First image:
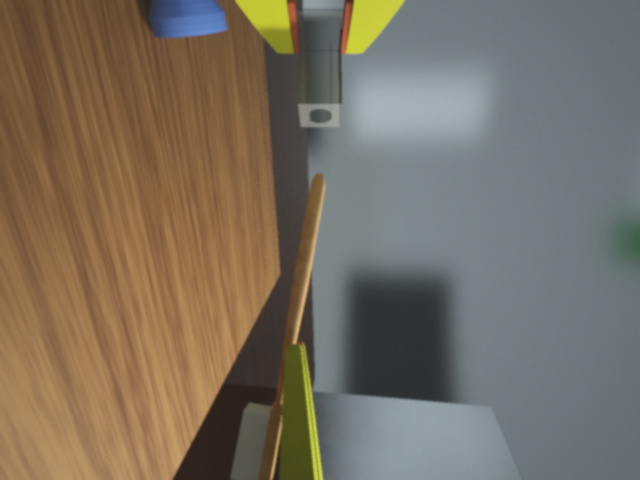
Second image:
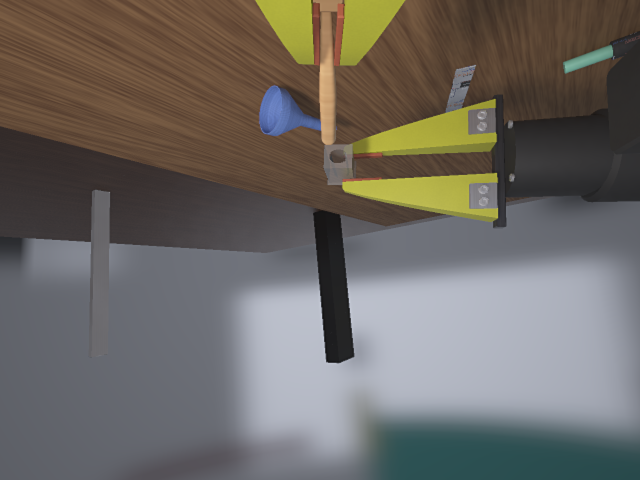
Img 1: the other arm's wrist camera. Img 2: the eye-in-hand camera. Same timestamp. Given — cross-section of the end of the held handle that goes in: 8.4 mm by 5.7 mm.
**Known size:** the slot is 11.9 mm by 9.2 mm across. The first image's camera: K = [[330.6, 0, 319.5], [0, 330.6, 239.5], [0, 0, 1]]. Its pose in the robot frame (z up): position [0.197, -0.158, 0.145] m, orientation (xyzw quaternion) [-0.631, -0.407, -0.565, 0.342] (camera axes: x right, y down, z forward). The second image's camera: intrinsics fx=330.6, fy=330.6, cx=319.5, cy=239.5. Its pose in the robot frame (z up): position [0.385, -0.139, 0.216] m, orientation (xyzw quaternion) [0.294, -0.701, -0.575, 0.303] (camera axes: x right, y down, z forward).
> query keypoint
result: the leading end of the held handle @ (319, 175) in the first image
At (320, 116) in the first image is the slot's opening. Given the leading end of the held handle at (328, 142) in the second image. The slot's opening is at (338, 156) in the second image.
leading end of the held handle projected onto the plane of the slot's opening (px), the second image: (332, 156)
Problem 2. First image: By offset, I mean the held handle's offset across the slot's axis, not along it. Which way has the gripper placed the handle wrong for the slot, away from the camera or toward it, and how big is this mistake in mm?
Away from the camera, 3.7 mm.
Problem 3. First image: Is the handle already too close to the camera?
No
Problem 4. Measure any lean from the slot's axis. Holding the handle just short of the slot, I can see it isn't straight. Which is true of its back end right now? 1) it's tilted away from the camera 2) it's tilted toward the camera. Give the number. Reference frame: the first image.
2
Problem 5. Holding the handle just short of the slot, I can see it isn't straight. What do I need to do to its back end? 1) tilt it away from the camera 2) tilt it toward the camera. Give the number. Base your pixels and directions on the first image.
1
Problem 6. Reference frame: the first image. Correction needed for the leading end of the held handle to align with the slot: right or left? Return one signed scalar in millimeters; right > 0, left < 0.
0.1
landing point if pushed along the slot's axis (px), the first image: (319, 120)
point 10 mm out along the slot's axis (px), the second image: (336, 150)
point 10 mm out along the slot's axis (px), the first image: (320, 140)
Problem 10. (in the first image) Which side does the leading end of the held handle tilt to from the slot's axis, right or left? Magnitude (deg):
right, 10°
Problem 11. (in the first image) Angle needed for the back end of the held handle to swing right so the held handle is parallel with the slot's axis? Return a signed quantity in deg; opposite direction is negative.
10
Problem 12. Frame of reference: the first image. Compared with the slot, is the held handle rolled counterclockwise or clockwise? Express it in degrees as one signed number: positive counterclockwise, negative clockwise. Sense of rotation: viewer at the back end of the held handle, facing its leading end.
1
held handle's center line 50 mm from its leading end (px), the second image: (327, 83)
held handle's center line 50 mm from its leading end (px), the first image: (297, 298)
